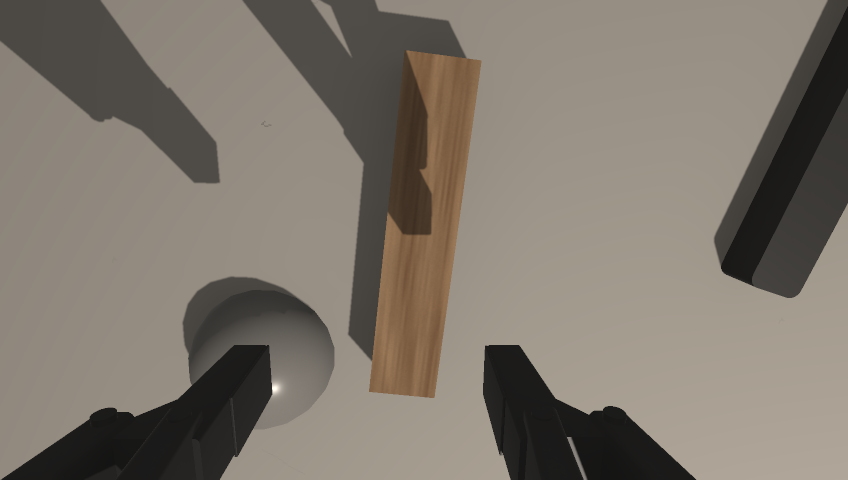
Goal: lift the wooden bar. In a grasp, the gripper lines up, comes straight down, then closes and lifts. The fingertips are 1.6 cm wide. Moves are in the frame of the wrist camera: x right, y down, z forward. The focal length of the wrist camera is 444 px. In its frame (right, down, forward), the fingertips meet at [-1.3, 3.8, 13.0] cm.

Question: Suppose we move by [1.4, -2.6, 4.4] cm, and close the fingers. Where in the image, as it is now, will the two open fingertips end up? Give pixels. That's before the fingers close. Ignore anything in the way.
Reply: [345, 270] and [504, 270]

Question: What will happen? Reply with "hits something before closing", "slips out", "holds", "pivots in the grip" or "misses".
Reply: misses
